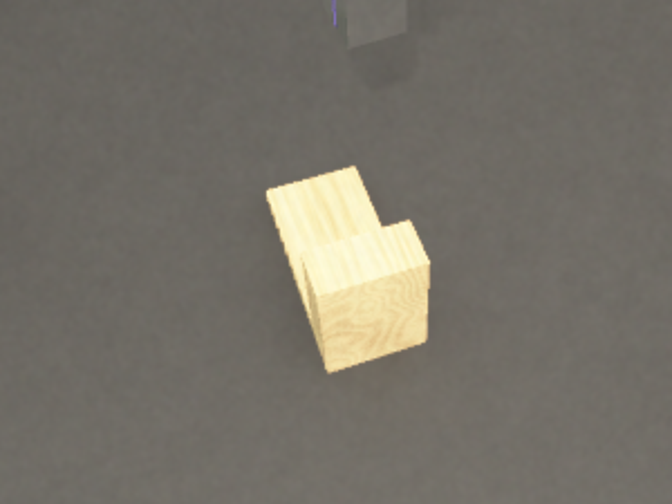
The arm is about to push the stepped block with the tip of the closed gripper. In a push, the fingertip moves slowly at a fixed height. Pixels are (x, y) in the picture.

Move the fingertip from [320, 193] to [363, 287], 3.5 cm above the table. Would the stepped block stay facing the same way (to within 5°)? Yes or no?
Yes
